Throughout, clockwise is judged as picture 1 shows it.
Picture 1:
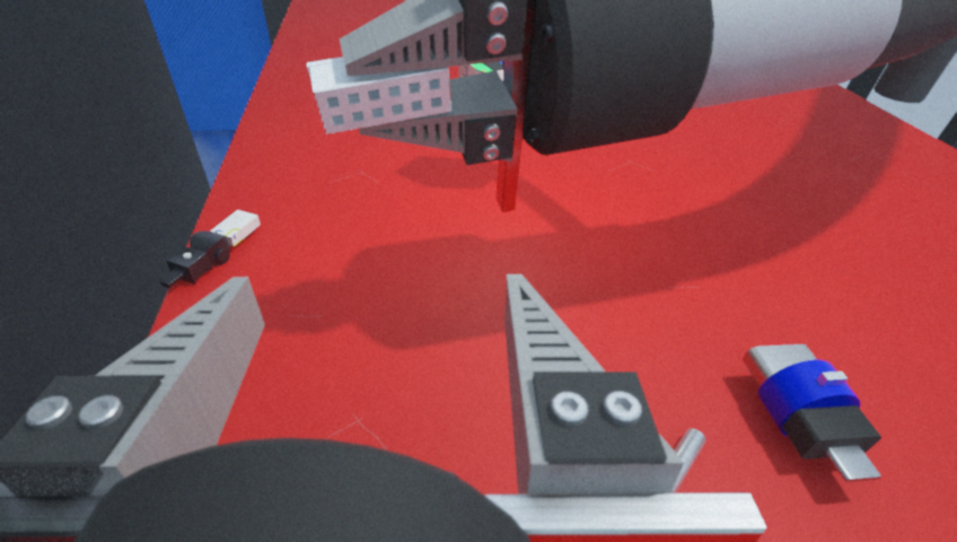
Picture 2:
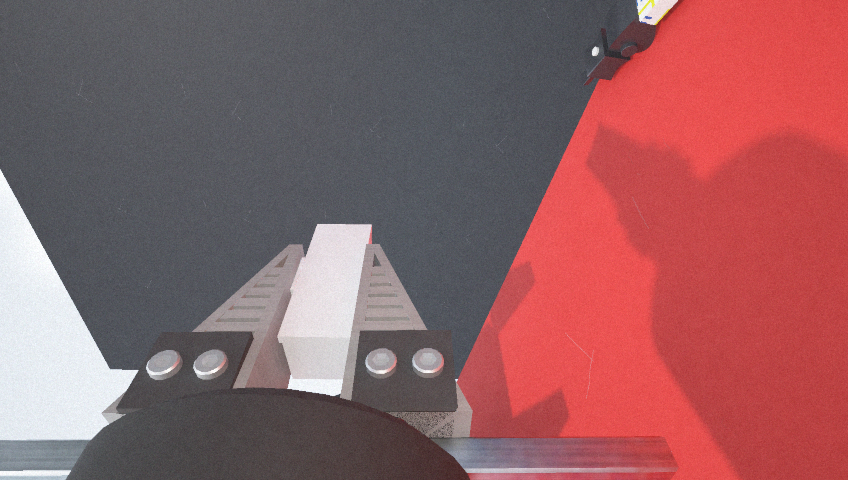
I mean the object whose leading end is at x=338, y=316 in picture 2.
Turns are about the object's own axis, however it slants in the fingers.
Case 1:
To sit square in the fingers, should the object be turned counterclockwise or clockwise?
clockwise

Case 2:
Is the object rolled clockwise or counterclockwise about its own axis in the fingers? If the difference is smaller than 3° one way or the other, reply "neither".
neither
